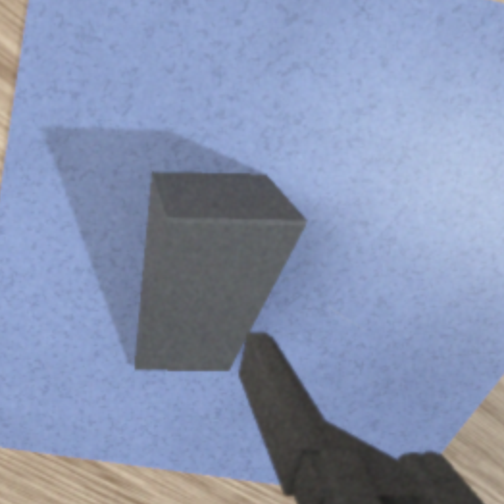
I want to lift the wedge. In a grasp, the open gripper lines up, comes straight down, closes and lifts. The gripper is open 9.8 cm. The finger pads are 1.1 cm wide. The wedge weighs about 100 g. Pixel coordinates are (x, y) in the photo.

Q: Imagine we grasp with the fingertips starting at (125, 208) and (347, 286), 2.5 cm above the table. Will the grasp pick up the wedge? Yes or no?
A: Yes
